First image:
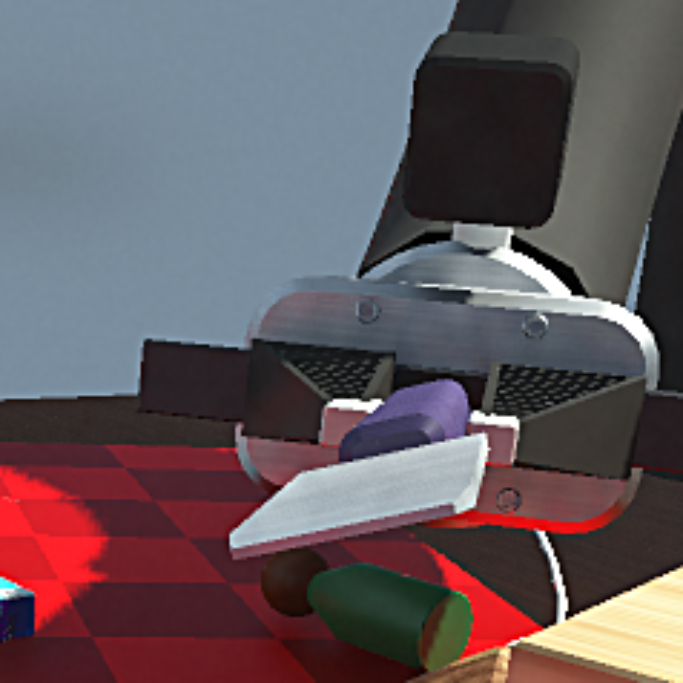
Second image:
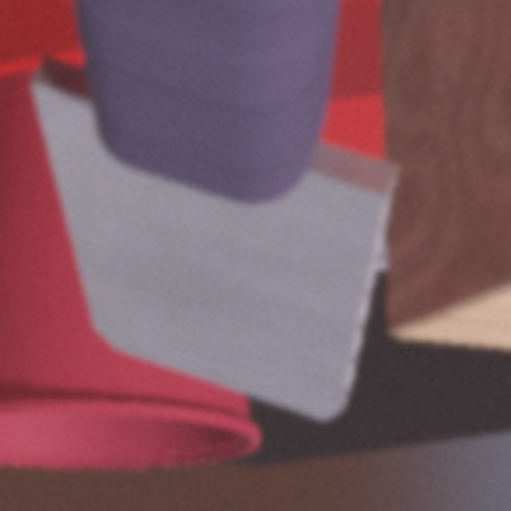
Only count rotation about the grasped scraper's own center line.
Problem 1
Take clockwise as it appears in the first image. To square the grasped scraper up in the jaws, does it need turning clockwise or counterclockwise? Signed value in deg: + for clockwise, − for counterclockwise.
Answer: 19
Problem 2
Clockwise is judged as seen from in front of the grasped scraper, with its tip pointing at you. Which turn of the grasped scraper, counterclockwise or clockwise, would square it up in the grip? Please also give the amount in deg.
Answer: Clockwise, 19°
